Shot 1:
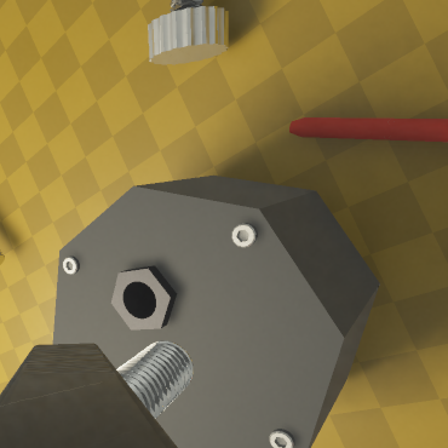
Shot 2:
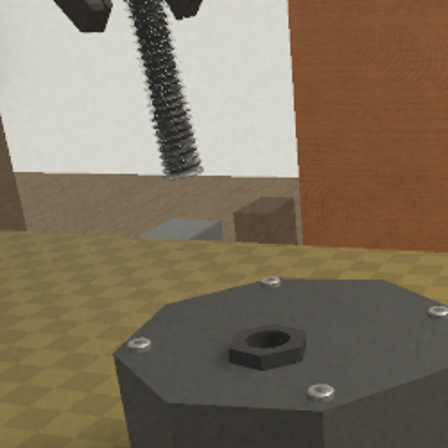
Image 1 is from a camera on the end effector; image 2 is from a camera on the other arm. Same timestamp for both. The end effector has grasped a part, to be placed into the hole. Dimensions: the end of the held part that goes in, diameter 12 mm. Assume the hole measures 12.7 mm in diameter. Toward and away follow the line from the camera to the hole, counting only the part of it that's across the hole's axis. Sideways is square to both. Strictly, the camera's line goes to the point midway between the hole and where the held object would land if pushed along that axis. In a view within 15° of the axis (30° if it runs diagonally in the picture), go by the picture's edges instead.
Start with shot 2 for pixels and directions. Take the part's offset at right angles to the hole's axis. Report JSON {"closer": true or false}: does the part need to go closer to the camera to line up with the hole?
{"closer": true}

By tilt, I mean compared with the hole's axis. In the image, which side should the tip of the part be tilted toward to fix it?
Left

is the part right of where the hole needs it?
no

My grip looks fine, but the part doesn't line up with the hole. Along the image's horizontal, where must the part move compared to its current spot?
To the right of it.

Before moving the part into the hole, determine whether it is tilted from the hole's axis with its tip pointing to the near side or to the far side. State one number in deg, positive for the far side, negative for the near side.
-3

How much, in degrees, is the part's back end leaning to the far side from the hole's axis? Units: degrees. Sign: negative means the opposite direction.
3
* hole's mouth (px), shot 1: (139, 300)
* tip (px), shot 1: (168, 365)
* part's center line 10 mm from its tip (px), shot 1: (150, 381)
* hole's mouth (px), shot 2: (267, 339)
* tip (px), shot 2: (184, 175)
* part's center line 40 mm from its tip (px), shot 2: (149, 16)
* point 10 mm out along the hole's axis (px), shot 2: (264, 304)
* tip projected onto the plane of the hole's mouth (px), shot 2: (202, 312)
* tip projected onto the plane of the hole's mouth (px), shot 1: (236, 315)

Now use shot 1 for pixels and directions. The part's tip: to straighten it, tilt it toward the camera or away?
Toward, by 6°.

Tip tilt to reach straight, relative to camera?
6° toward the camera.
